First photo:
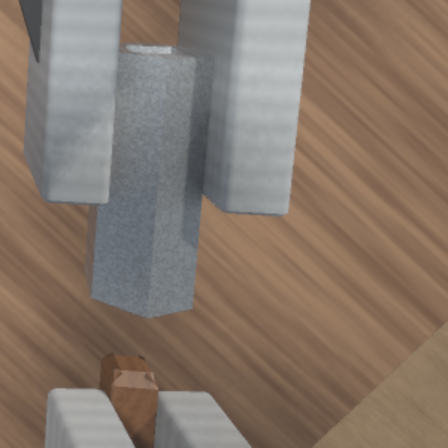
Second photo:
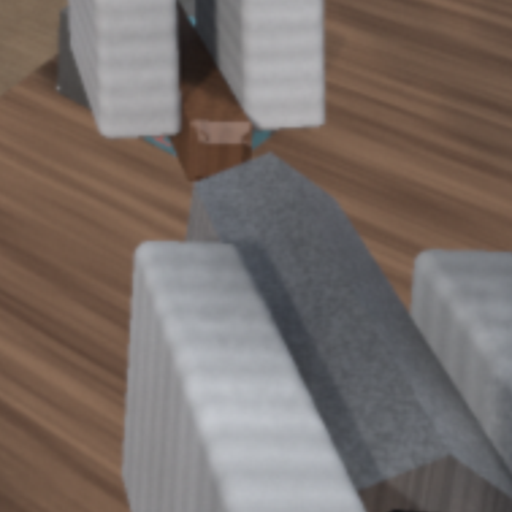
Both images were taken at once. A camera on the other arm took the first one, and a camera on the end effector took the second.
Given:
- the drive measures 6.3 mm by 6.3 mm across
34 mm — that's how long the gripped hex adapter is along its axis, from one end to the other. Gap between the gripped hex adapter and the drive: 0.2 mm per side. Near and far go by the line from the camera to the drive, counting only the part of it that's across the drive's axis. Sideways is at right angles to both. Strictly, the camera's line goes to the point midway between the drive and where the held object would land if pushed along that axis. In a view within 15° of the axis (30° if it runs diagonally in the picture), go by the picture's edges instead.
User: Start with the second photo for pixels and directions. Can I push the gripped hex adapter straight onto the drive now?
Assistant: No. Roll the gripped hex adapter 4.8° anticlockwise, as seen from its rear end. Then guide it straight on.
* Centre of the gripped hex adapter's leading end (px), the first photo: (135, 291)
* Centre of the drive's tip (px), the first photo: (129, 363)
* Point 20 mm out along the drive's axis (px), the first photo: (140, 227)
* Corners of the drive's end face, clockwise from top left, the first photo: (106, 351), (143, 353), (154, 376), (115, 373)
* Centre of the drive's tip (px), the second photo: (224, 160)
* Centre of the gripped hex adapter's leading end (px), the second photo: (257, 227)
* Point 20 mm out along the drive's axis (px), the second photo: (295, 296)
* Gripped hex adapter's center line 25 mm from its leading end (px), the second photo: (372, 449)
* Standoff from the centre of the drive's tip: 10.6 mm
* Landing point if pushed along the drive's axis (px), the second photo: (223, 161)
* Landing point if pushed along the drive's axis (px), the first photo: (129, 362)
